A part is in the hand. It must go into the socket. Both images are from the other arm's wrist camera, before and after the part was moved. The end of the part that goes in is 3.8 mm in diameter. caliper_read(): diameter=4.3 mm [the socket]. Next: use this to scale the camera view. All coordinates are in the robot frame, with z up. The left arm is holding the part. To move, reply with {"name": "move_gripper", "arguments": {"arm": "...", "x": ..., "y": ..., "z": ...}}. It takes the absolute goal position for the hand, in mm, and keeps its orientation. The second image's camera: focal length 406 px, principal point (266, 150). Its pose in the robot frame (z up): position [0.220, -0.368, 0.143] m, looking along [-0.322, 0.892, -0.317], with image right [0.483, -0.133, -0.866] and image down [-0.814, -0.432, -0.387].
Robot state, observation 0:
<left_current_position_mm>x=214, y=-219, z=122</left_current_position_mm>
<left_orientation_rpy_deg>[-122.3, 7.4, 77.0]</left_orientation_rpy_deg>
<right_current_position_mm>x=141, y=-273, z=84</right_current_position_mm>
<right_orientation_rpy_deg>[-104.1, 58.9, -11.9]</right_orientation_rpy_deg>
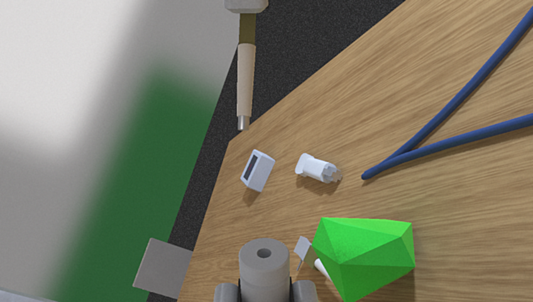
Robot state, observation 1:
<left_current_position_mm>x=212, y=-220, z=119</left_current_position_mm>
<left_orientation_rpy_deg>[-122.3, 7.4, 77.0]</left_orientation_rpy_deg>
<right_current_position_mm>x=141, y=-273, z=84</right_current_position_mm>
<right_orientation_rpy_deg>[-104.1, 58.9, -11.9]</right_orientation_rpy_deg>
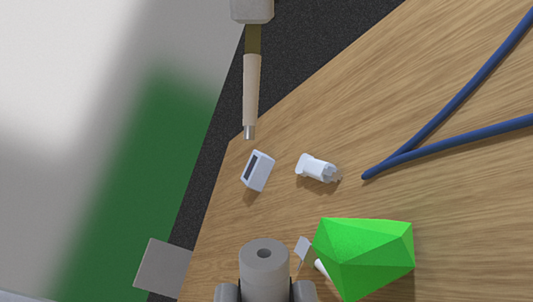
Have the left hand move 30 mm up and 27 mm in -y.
{"name": "move_gripper", "arguments": {"arm": "left", "x": 212, "y": -247, "z": 149}}
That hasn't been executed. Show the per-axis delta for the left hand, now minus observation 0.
x=-2, y=-1, z=-3
